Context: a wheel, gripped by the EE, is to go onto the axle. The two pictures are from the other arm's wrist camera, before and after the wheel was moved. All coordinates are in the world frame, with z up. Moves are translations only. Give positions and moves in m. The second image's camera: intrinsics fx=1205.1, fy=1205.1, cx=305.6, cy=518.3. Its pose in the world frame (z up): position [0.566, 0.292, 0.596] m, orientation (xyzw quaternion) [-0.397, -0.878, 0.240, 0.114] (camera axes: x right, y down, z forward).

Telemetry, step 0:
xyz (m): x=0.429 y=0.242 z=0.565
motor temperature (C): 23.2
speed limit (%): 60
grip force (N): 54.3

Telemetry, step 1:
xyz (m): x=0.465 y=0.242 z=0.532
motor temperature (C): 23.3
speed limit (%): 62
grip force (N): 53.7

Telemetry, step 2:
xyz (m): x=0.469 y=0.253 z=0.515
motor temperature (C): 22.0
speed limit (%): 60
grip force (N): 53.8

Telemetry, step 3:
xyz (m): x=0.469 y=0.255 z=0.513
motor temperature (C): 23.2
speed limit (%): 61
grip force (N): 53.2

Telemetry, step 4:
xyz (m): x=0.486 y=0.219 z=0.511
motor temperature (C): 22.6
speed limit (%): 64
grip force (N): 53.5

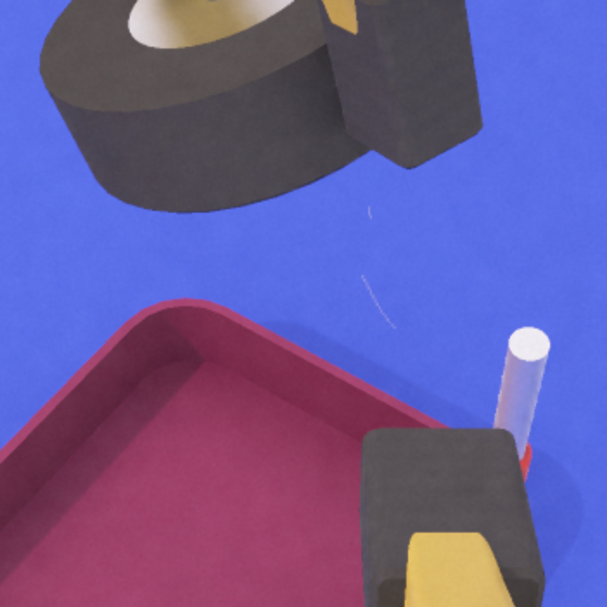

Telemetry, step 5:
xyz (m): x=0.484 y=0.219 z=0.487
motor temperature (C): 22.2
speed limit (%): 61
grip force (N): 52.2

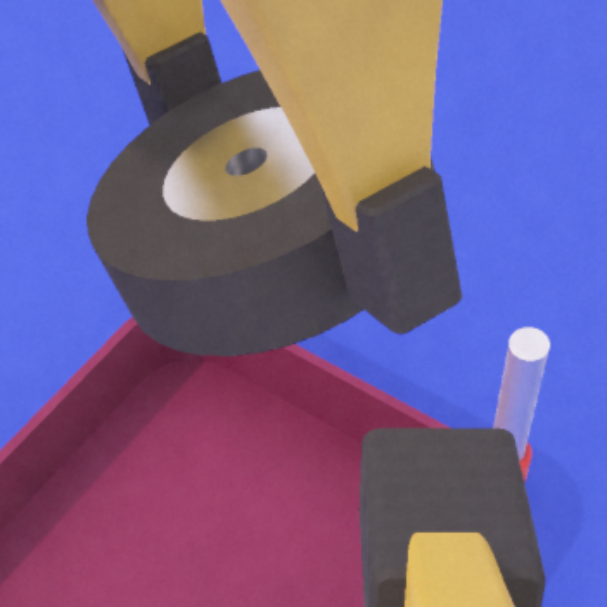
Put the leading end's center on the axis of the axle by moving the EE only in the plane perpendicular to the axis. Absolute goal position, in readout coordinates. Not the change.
x=0.472 y=0.249 z=0.488
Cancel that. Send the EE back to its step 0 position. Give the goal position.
x=0.429 y=0.242 z=0.565
